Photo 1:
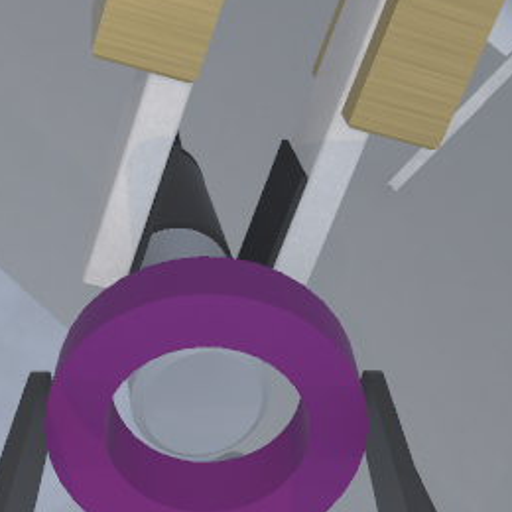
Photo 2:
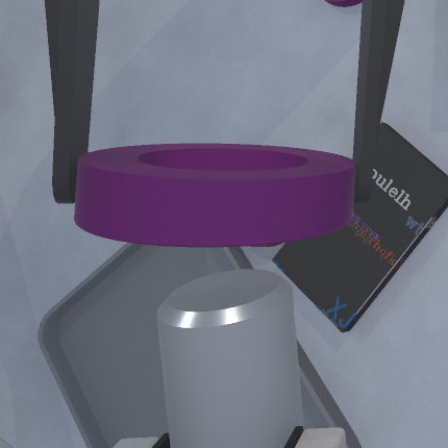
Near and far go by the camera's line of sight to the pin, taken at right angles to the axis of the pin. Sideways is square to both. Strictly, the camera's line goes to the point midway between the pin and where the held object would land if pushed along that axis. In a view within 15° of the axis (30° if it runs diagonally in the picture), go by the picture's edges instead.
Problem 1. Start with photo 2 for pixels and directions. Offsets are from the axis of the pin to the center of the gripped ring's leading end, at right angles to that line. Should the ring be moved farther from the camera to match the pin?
Yes
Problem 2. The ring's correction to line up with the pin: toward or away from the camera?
Away
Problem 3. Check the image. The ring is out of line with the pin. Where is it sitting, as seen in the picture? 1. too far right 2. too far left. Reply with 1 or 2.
1
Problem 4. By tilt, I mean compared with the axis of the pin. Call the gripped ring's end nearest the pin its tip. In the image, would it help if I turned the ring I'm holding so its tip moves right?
Yes
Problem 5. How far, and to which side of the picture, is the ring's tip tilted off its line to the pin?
9° to the left
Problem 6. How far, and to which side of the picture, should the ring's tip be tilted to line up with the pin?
9° to the right
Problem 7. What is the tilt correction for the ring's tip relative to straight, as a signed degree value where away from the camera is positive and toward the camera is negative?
+2°
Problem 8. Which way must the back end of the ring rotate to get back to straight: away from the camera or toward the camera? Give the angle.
Toward the camera, 2°
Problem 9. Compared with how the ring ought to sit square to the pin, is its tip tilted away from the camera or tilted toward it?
Toward it
